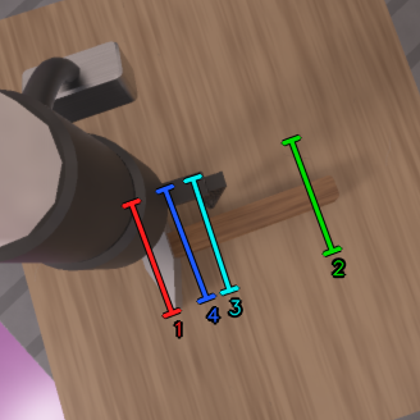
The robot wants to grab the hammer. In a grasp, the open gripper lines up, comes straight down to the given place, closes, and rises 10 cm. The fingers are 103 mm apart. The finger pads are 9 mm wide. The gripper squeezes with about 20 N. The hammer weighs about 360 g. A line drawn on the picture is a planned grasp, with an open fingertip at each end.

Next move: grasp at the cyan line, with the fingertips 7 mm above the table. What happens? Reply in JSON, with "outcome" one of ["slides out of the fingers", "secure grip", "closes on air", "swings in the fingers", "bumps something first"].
{"outcome": "secure grip"}
